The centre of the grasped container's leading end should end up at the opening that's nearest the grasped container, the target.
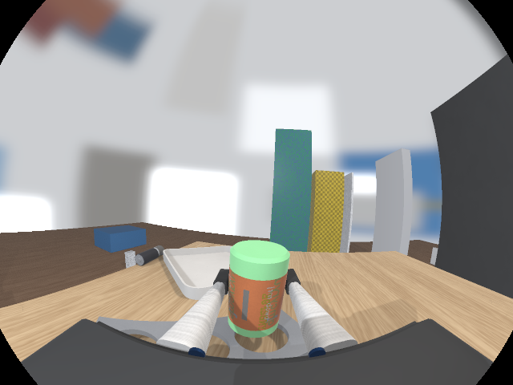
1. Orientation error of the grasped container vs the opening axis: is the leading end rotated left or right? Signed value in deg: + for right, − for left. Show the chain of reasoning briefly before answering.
Leading end at (252, 322)
50 mm back along its center line: (259, 263)
If it were straight, that would be at (257, 260)
The difference has a component of 2.3 px right
At about 1.6 px/mm, that's 2.3 / 1.6 = 1.4 mm
Its rear end leans asin(1.4 / 50) = 2° that way, so its leading end points left
So: -2
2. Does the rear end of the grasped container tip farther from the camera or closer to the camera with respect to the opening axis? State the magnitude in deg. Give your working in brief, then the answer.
If it were straight, the grasped container would be seen about 52° from end-on
It's seen about 47° from end-on
Its rear end leans 52 - 47 = 5° closer to the camera, so its leading end points farther from the camera
So: Closer, 5°
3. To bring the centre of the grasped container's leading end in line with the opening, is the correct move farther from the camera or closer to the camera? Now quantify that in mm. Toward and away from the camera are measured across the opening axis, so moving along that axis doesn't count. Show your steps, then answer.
Leading end at (252, 322), opening at (261, 334)
Gap along the axis ≈ 3.7 mm
Pushed straight in, it lands at (252, 325)
Its miss has a component of 7.8 px farther from the camera
Scale that way ≈ 0.83 px/mm
Offset = 7.8 / 0.83 = 9.4 mm
So: Closer, 9.4 mm
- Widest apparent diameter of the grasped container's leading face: 44 px
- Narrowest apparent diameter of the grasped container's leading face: 28 px
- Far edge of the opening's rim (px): (262, 319)
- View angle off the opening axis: 49°
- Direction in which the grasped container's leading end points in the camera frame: [-0.08, 0.99, 0.06]
